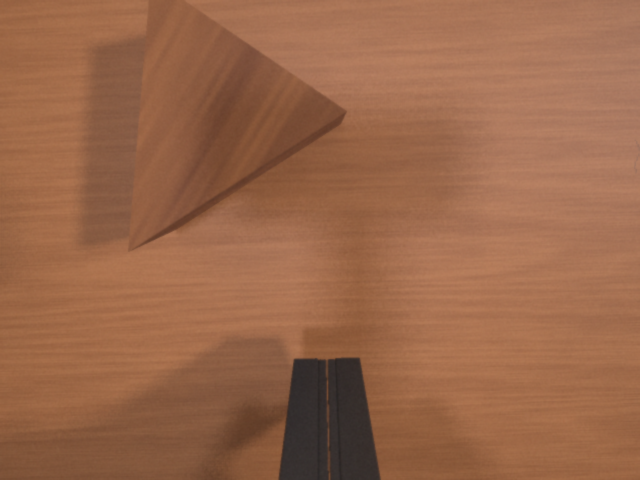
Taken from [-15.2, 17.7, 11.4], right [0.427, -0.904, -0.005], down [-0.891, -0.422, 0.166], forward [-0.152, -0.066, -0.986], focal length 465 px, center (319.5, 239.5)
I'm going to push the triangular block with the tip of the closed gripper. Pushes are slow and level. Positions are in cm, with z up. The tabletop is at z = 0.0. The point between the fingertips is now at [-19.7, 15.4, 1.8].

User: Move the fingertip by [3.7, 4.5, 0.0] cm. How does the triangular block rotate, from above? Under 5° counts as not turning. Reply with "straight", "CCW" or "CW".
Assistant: CW
